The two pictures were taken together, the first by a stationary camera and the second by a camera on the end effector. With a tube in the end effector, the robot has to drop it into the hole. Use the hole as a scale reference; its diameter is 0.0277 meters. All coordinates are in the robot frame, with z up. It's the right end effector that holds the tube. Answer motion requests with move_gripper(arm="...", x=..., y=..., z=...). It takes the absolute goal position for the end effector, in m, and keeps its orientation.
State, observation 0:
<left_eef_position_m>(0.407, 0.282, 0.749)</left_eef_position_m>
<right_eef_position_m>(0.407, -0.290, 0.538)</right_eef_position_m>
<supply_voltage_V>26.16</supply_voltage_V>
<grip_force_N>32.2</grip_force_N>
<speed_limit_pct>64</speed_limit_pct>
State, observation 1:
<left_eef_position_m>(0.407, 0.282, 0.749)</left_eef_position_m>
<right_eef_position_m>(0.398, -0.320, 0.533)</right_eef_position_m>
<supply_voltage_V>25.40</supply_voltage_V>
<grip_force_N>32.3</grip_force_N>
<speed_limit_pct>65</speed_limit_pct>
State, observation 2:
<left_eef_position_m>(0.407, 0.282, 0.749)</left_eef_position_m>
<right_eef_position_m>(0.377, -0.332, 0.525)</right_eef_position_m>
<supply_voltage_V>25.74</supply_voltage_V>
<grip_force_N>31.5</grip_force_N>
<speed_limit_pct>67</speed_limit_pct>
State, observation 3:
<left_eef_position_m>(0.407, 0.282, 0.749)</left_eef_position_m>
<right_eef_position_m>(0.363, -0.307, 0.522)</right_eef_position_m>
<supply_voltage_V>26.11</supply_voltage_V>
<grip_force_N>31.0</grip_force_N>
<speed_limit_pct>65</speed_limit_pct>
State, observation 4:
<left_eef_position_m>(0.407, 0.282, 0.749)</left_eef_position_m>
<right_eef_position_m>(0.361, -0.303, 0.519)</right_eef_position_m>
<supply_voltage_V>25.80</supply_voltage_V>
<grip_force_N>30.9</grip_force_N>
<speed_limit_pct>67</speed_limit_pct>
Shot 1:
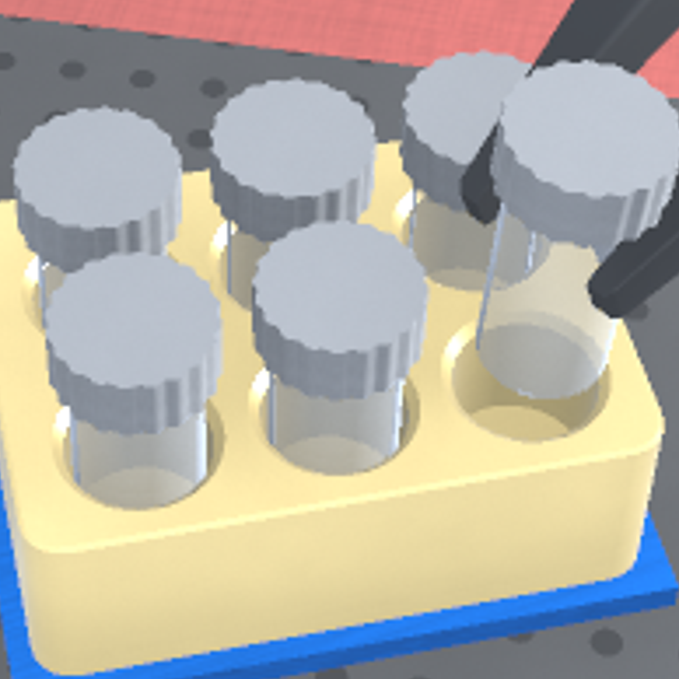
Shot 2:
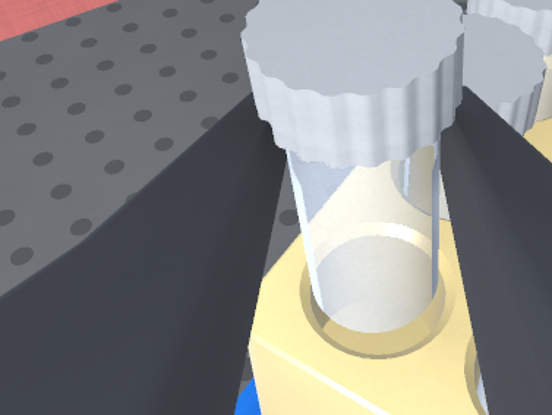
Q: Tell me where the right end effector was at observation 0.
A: (0.407, -0.290, 0.538)
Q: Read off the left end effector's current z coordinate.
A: 0.749 m
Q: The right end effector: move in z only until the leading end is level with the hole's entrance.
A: move_gripper(arm="right", x=0.361, y=-0.303, z=0.513)
